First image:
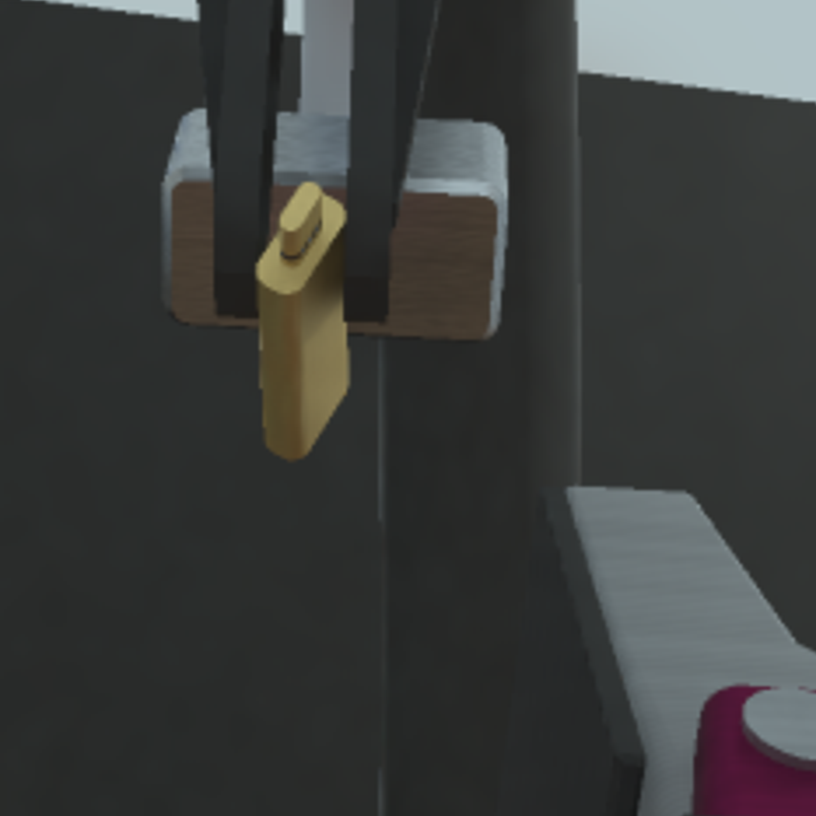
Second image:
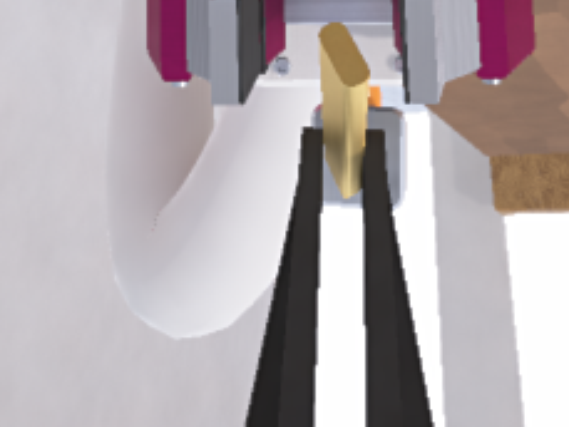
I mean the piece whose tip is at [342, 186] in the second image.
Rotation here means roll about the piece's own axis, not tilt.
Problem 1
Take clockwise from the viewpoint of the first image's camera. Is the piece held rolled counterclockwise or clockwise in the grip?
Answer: clockwise
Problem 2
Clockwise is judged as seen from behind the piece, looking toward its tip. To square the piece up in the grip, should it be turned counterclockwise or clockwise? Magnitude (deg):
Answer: clockwise, 28.3°
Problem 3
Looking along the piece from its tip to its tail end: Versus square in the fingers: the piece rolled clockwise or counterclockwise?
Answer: clockwise
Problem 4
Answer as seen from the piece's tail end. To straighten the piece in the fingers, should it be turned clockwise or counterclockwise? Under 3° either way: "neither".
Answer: clockwise
